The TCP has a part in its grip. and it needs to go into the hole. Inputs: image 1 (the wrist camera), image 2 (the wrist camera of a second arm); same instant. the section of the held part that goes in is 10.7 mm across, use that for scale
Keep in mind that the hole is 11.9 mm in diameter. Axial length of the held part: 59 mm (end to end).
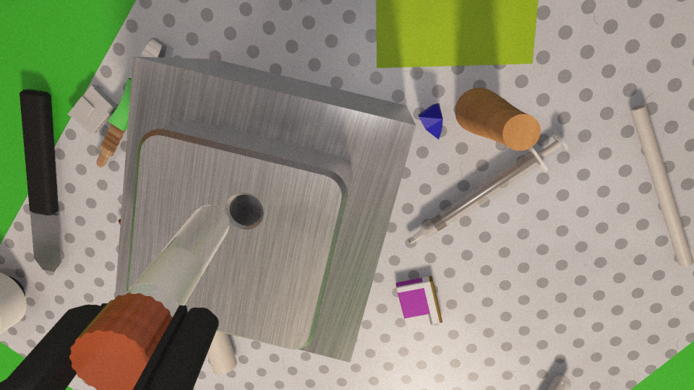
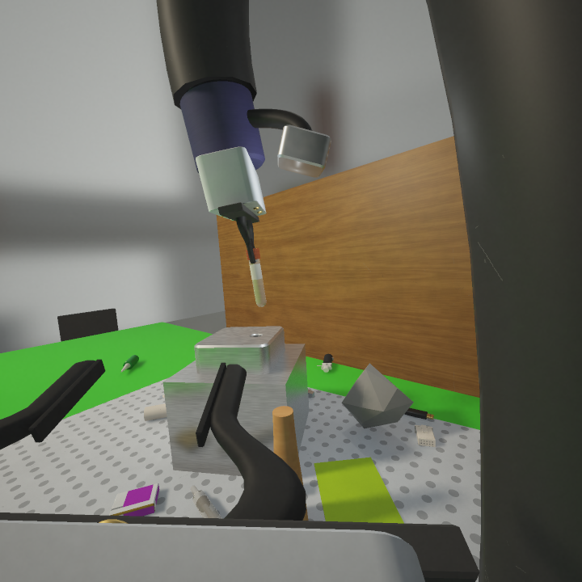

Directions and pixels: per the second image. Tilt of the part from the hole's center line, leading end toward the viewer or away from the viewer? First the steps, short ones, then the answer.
If it were straight, the part would be seen about 82° from end-on
It's seen about 78° from end-on
Its rear end leans 82 - 78 = 4° toward the viewer, so its leading end points away from the viewer
Answer: away
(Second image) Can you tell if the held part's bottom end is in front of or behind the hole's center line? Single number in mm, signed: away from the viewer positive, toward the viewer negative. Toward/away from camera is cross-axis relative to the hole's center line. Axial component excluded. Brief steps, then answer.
The second image: leading end at [261, 306], hole at [255, 335]
The first image: leading end at [215, 216], hole at [244, 211]
Let g be the gap along the axis, d the offset away from the second image's camera, and s the offset to the right in the second image
s ≈ 8.6 mm
In the second image it looks 28.5 mm out along the axis: 0.97 g + 0.24 d = 28.5
In the first image it looks -5.0 mm across the axis (right is positive): -0.64 d - 0.76 s = -5.0
Solving: g = 30.0 mm, d = -2.4 mm
Answer: -2.4
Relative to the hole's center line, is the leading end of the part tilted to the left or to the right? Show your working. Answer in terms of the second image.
Leading end at [261, 306]
30 mm back along its center line: [257, 278]
If it were straight, that would be at [259, 277]
The difference has a component of 2.6 px to the left
At about 0.99 px/mm, that's 2.6 / 0.99 = 2.6 mm
Its rear end leans asin(2.6 / 30) = 5° that way, so its leading end points to the right
Answer: right
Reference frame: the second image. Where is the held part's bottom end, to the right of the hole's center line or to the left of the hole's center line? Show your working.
Leading end at [261, 306], hole at [255, 335]
Gap along the axis ≈ 30.0 mm
Pushed straight in, it lands at [264, 335]
Its miss has a component of 8.3 px to the right
Scale that way ≈ 0.97 px/mm
Offset = 8.3 / 0.97 = 8.6 mm
Answer: right
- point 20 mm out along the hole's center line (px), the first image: [224, 231]
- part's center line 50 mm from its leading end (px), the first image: [136, 327]
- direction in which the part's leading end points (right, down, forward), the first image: [0.01, -0.36, 0.93]
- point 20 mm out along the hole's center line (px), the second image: [254, 316]
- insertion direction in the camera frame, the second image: [0.07, 0.99, 0.10]
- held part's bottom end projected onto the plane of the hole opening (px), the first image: [247, 188]
